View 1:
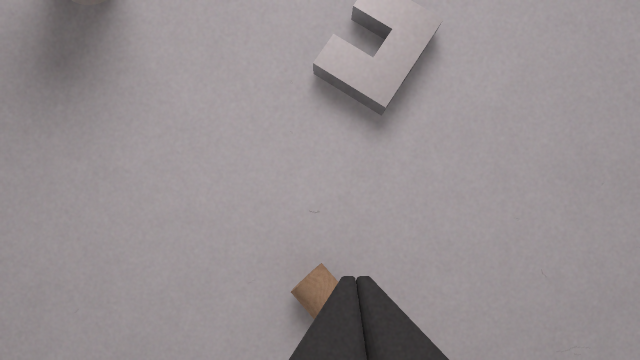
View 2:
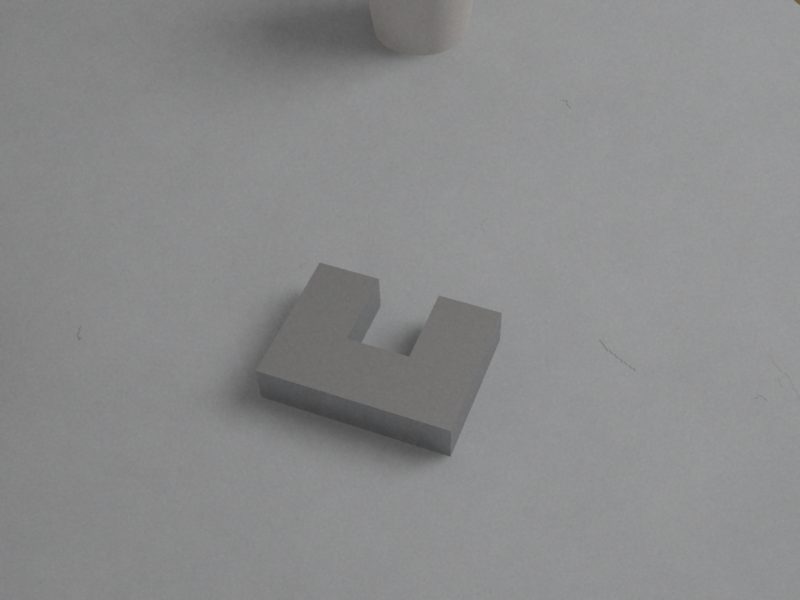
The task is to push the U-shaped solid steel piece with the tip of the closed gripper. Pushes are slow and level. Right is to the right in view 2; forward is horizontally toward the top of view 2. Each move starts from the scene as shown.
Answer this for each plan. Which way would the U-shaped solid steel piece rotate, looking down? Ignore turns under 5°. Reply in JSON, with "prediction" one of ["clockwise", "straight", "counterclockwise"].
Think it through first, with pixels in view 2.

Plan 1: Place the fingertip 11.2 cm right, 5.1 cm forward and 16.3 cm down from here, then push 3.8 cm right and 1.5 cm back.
Center of mass: (379, 360)
Path: (261, 264) to (344, 287)
Looking along the push, its line passes 3.2 cm left of the center of mass.
Pushing on the left turns it clockwise.
Answer: {"prediction": "clockwise"}

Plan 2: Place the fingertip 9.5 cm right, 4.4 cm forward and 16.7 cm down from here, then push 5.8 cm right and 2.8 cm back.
Center of mass: (379, 360)
Path: (225, 283) to (352, 329)
Looking along the push, its line passes 1.3 cm left of the center of mass.
Pushing on the left turns it clockwise.
Answer: {"prediction": "clockwise"}

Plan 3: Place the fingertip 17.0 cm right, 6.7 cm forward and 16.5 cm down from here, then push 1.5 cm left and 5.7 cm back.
Center of mass: (379, 360)
Path: (391, 239) to (356, 337)
Looking along the push, its line passes 1.3 cm right of the center of mass.
Pushing on the right turns it counterclockwise.
Answer: {"prediction": "counterclockwise"}

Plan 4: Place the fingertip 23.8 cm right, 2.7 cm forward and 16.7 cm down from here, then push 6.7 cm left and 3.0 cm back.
Center of mass: (379, 360)
Path: (544, 305) to (392, 363)
Looking along the push, its line passes 0.1 cm left of the center of mass.
The fingertip meets that side 44° from head-on, so it slides along it, and the force ends up left of the center of mass.
That turns it clockwise.
Answer: {"prediction": "clockwise"}

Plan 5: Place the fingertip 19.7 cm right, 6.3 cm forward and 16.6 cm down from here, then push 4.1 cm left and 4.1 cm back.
Center of mass: (379, 360)
Path: (449, 245) to (358, 315)
Looking along the push, its line passes 2.5 cm right of the center of mass.
Pushing on the right turns it counterclockwise.
Answer: {"prediction": "counterclockwise"}

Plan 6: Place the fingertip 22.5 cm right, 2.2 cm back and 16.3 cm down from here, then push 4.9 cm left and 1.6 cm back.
Center of mass: (379, 360)
Path: (523, 391) to (403, 427)
Looking along the push, its line passes 3.5 cm left of the center of mass.
Pushing on the left turns it clockwise.
Answer: {"prediction": "clockwise"}
